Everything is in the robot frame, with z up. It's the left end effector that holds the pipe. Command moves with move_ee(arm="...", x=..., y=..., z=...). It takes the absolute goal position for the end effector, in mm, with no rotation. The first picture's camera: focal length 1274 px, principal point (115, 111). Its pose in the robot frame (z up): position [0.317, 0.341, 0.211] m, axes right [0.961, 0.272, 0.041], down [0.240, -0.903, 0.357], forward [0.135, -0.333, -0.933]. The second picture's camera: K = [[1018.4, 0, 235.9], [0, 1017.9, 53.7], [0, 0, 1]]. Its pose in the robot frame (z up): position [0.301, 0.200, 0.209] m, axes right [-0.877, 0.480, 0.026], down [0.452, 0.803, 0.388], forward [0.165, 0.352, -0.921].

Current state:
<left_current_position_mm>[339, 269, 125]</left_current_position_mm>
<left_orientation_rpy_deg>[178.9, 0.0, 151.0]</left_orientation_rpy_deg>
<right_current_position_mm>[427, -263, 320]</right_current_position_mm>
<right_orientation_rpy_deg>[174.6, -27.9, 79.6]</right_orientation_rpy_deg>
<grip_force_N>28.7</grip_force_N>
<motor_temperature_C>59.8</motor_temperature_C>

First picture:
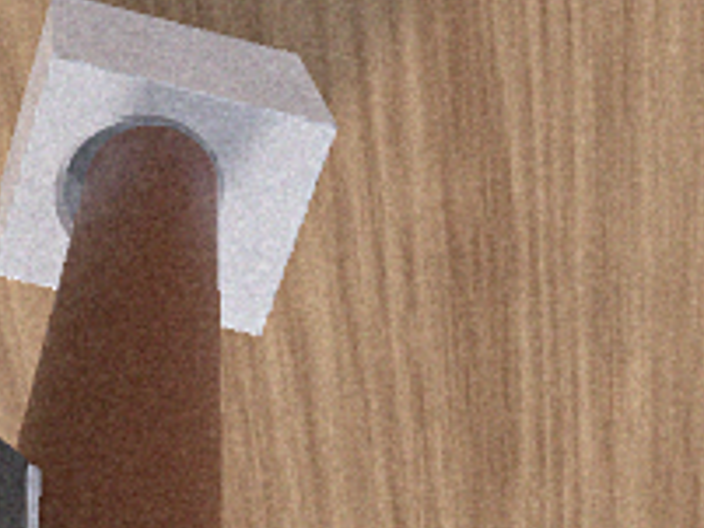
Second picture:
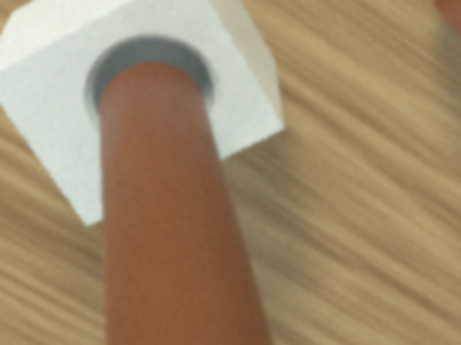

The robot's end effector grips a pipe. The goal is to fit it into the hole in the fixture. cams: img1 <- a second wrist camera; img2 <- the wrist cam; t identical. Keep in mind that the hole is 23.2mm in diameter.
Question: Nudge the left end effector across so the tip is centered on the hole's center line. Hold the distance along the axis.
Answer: move_ee(arm="left", x=338, y=267, z=125)
